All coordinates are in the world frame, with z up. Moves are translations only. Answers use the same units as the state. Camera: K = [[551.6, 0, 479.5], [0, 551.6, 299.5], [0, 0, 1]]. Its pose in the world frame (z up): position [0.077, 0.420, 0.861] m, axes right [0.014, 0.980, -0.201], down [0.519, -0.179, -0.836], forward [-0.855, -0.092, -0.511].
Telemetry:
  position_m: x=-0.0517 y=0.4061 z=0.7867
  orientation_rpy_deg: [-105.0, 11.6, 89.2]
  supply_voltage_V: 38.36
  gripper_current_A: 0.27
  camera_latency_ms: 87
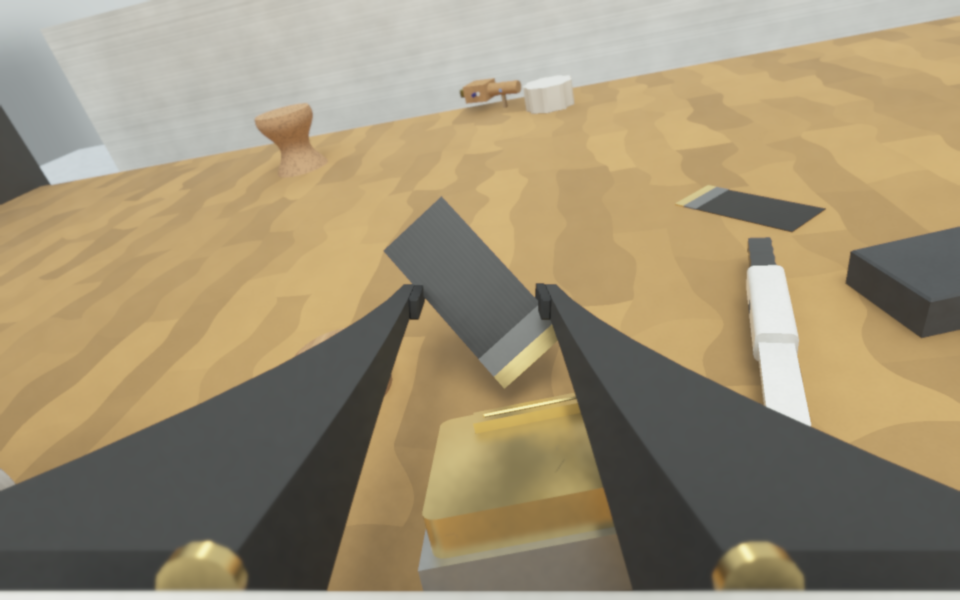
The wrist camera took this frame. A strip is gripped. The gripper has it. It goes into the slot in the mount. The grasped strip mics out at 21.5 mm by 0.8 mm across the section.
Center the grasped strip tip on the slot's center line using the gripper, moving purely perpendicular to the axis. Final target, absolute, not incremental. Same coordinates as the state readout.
x=-0.0367 y=0.4033 z=0.7924

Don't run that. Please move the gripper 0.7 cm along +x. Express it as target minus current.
x=0.0070 y=0.0000 z=0.0000

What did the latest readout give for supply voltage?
38.36 V
